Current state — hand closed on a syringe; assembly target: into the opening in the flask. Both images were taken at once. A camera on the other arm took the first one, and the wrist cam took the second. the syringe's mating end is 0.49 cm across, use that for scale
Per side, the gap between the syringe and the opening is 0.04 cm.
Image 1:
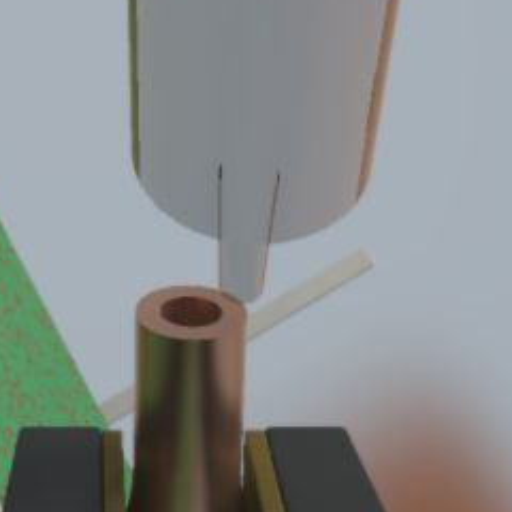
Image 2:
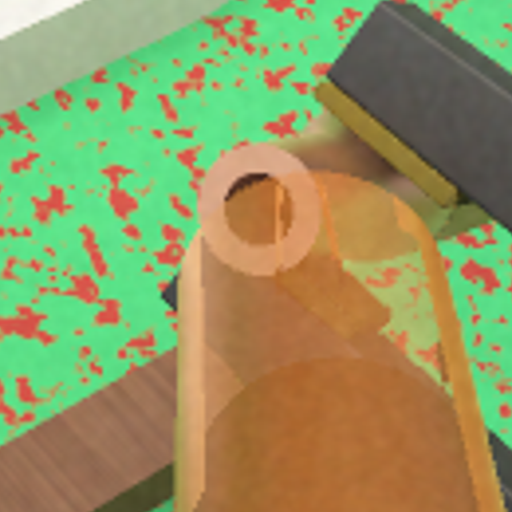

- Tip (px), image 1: (241, 285)
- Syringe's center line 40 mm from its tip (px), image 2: (331, 454)
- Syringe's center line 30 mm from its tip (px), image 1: (258, 41)
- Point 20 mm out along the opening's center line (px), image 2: (169, 233)
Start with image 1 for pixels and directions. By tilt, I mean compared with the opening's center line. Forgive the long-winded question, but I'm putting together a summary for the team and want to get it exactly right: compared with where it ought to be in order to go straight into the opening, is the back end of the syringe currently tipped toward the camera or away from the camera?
Toward
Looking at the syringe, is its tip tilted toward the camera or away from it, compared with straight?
away
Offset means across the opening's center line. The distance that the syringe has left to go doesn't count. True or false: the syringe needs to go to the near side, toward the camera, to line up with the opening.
False
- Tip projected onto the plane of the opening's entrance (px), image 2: (315, 191)
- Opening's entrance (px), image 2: (258, 209)
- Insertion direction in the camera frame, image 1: [0.00, 0.95, 0.30]
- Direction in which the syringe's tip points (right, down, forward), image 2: [0.01, -0.23, 0.97]
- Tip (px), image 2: (300, 195)
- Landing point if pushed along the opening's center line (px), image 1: (239, 326)
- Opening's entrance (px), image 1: (191, 311)
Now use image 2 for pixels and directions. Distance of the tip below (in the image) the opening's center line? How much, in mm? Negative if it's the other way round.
-0.2
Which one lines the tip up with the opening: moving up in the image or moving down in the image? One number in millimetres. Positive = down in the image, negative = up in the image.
0.2
